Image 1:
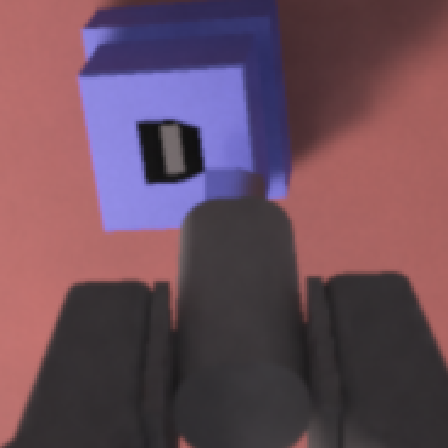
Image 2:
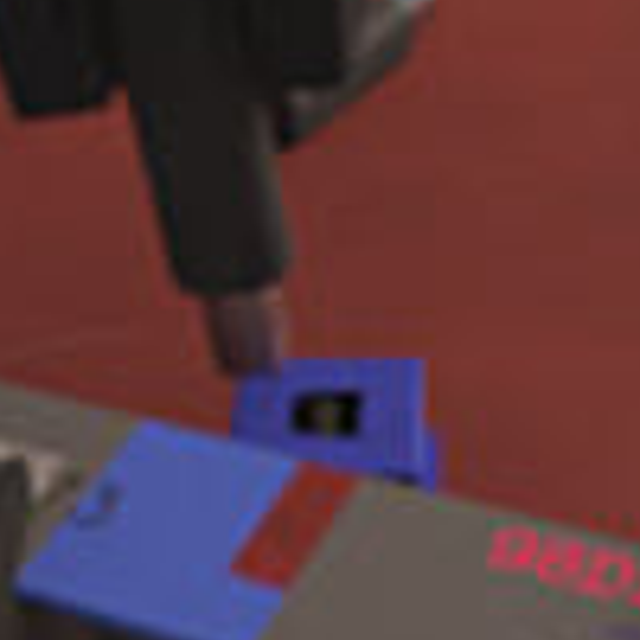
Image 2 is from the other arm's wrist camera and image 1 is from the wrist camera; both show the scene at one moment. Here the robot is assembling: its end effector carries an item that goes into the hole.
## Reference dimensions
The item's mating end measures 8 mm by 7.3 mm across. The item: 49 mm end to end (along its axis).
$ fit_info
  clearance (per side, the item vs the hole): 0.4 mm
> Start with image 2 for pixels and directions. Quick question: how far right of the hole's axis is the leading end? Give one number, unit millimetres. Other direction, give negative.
-7.5
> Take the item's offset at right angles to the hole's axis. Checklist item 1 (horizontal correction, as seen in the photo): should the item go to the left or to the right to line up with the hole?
Right
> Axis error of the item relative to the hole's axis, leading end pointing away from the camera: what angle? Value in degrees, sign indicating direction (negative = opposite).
-1
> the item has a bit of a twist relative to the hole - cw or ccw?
cw
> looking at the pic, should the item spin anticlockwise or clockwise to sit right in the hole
anticlockwise
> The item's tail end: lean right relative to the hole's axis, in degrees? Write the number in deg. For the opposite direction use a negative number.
-7
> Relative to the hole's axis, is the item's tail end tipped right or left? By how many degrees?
left, 7°
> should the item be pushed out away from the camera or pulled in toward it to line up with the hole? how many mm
pulled in toward the camera, 5.8 mm
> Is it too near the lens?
No
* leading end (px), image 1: [235, 196]
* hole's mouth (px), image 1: [171, 151]
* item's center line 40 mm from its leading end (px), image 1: [240, 360]
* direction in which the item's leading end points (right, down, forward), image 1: [-0.01, -0.49, 0.87]
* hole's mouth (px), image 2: [326, 413]
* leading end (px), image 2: [254, 359]
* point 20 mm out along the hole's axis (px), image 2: [319, 260]
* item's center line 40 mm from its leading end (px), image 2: [180, 36]
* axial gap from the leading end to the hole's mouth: 3.8 mm
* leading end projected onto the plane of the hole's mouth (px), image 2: [256, 386]
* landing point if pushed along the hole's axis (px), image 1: [238, 184]
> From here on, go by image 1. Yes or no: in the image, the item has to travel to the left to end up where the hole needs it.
Yes
